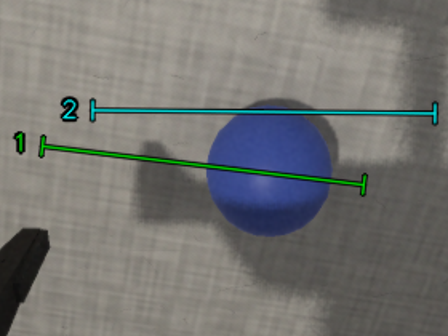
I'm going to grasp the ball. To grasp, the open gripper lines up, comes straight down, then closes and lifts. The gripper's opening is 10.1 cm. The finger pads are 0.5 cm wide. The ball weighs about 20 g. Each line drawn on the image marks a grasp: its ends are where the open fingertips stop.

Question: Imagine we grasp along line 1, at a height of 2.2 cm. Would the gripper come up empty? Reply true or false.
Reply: false
